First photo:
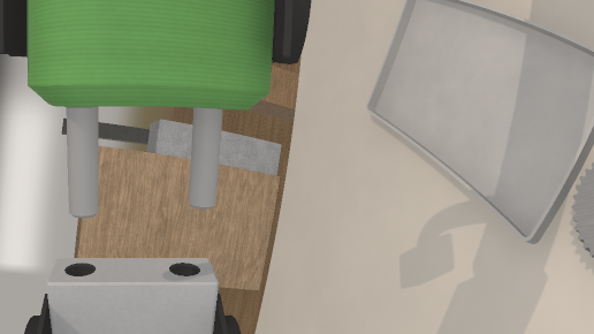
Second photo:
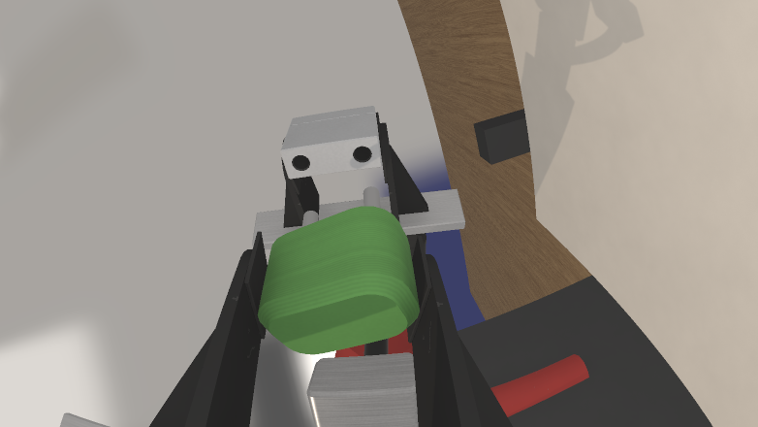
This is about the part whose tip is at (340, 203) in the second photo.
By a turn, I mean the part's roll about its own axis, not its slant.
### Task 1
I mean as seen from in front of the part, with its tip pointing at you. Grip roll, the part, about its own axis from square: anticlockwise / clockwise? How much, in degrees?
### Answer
clockwise, 28 deg
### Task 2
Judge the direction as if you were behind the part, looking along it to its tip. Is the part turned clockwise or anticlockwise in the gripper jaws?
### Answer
anticlockwise
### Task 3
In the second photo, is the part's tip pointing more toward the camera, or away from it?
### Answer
away
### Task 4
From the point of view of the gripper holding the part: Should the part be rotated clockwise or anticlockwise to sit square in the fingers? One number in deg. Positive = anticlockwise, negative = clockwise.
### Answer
-28
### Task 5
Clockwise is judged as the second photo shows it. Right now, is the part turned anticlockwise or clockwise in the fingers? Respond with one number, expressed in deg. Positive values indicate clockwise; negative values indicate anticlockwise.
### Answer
-28
